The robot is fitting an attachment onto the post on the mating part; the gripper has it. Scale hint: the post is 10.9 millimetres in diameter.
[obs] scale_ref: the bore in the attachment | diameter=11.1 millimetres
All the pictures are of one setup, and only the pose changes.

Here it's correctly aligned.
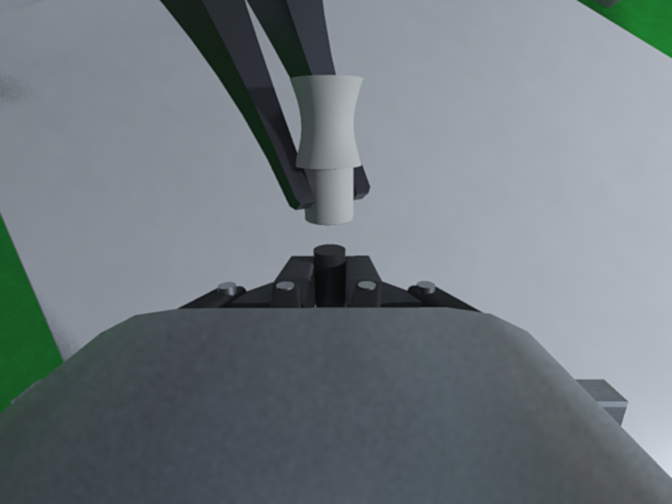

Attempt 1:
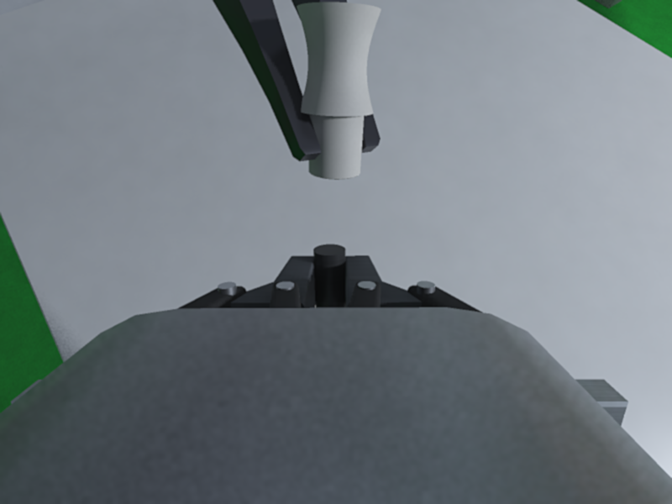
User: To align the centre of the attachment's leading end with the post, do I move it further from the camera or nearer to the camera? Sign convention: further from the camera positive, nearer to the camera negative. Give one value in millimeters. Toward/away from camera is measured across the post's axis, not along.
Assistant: 2.5
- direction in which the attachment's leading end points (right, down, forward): [-0.03, 0.88, 0.48]
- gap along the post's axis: 25.9 mm

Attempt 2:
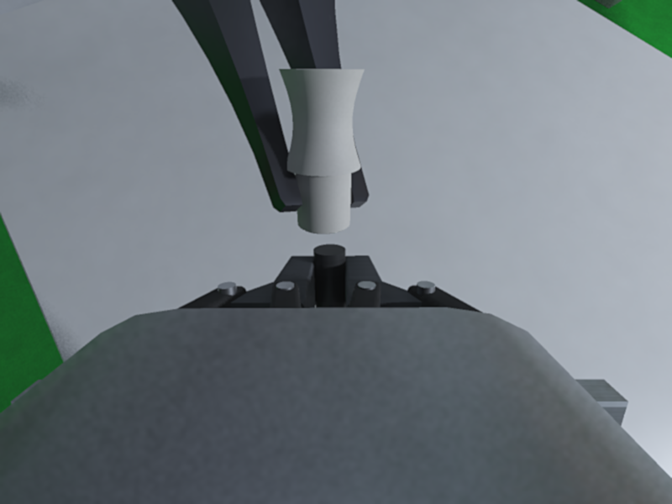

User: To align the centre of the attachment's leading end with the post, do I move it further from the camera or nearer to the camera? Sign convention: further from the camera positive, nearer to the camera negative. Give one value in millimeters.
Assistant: 9.4
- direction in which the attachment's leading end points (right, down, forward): [0.00, 0.88, 0.47]
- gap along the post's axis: 11.9 mm

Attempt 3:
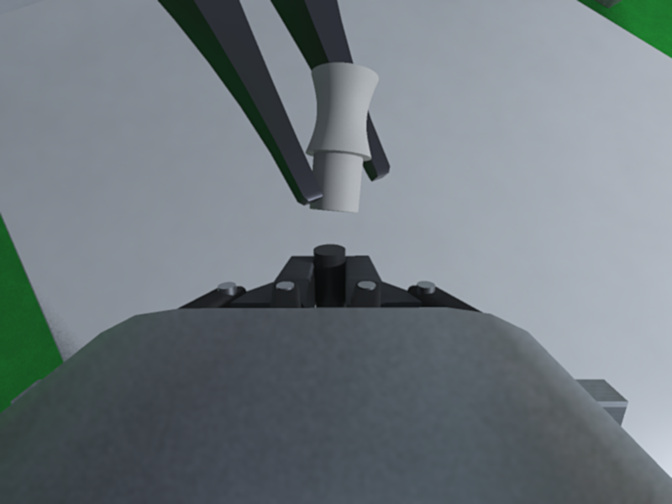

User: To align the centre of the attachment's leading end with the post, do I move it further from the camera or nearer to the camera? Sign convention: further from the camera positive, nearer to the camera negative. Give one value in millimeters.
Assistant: 1.1
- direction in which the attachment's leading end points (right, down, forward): [-0.08, 0.99, 0.12]
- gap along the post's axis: 13.5 mm

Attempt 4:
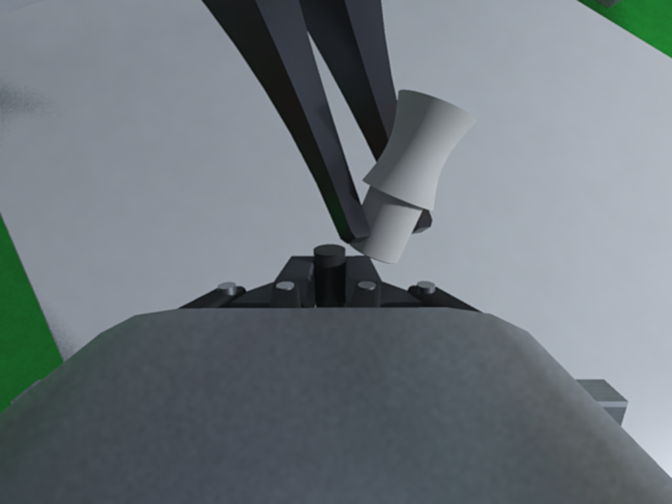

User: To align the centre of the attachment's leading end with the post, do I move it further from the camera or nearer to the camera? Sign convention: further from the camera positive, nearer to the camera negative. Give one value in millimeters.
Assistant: 16.5
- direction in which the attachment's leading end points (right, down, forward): [-0.37, 0.89, 0.28]
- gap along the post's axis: 5.8 mm

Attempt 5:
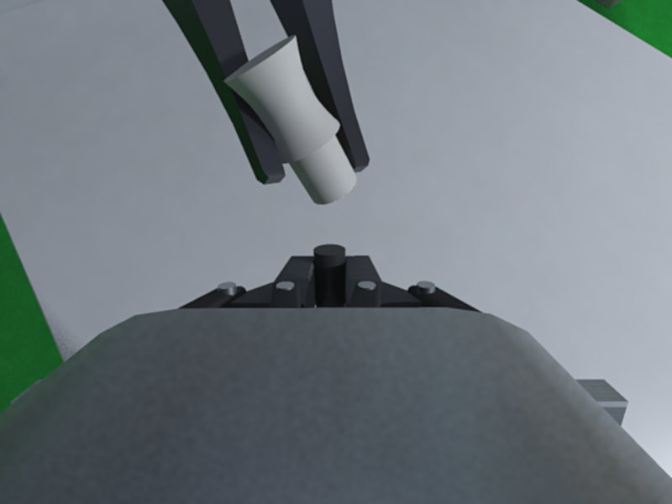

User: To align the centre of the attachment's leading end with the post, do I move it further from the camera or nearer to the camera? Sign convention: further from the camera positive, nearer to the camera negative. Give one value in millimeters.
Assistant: 0.6
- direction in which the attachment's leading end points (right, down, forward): [0.45, 0.68, 0.58]
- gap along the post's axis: 20.5 mm
